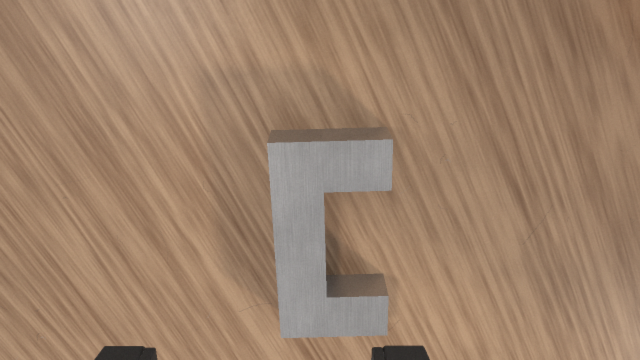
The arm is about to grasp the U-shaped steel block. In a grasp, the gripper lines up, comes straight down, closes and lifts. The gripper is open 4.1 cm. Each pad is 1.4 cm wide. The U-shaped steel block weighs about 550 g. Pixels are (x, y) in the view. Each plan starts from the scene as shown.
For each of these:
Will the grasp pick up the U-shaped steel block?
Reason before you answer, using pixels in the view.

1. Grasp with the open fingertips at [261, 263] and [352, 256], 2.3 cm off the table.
Way in: clear.
Between the pads: nothing. They close 0.3 cm short of it.
Answer: No.

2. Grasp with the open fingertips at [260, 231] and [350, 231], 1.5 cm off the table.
Way in: clear.
The fingers overlap it by 0.5 cm from their tips.
Width at the pads: 2.3 cm
Once gripped, the pads press on it head-on.
Weight: about 550 g
Center of mass: [321, 237], 1.1 cm horizontally from the middle of where it's gripped
The pads can hold that.
Answer: Yes.

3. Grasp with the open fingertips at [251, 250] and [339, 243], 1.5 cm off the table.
Way in: clear.
The fingers overlap it by 0.5 cm from their tips.
Width at the pads: 2.3 cm
Once gripped, the pads press on it head-on.
Weight: about 550 g
Center of mass: [321, 237], 1.0 cm horizontally from the middle of where it's gripped
The pads can hold that.
Answer: Yes.

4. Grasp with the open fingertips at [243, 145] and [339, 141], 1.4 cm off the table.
Way in: a finger hits the U-shaped steel block at [341, 160].
Answer: No.

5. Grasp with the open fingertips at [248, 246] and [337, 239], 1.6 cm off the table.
Way in: clear.
The fingers overlap it by 0.4 cm from their tips.
Width at the pads: 2.3 cm
Once gripped, the pads press on it head-on.
Weight: about 550 g
Center of mass: [321, 237], 1.0 cm horizontally from the middle of where it's gripped
The pads can hold that.
Answer: Yes.

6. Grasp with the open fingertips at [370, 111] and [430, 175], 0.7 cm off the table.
Way in: clear.
The fingers overlap it by 1.3 cm from their tips.
They meet a corner or a slope.
That's too steep for friction to hold.
Answer: No.
